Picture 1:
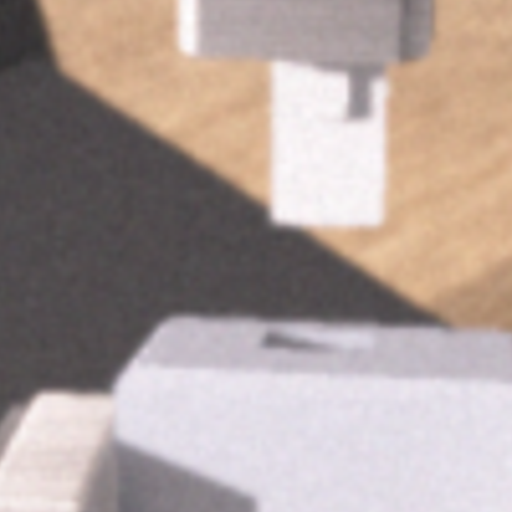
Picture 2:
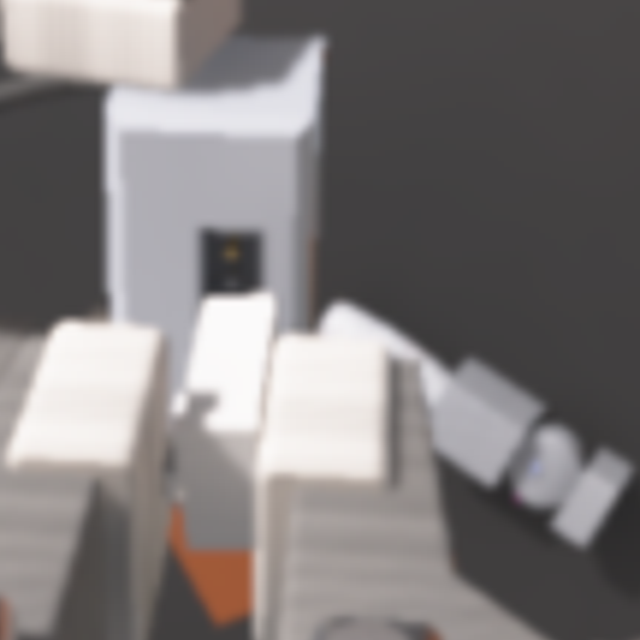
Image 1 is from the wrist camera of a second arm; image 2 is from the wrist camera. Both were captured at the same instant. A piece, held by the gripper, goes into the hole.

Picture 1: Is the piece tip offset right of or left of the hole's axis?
right

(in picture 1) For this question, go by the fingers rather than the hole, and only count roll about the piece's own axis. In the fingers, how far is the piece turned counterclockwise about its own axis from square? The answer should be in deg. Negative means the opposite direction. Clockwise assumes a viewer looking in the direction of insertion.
6

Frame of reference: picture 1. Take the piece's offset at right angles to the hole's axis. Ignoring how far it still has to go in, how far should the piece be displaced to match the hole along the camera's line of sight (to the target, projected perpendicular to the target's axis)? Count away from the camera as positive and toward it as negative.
-2 mm

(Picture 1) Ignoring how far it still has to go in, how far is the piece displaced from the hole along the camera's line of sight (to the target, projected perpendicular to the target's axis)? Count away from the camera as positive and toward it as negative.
+2 mm

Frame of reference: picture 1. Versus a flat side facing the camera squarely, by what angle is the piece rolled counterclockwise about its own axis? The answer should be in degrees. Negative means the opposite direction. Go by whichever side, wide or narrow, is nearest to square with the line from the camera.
1

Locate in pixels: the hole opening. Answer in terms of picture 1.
(316, 341)

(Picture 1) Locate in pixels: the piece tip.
(327, 218)

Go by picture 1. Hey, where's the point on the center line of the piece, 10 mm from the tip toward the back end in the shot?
(329, 100)

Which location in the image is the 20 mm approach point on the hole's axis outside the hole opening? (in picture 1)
(320, 106)

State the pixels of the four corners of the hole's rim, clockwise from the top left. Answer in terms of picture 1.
(267, 329), (373, 334), (368, 352), (258, 348)

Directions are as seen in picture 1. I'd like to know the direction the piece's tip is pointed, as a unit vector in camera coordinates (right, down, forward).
[-0.02, 0.97, 0.26]

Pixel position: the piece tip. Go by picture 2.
(245, 344)

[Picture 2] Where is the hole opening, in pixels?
(229, 276)

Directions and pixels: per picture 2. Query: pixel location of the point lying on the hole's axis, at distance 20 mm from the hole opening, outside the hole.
(205, 404)

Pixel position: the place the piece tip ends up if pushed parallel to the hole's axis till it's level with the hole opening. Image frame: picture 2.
(255, 283)

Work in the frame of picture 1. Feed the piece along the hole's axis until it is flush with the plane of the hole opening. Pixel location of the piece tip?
(325, 334)
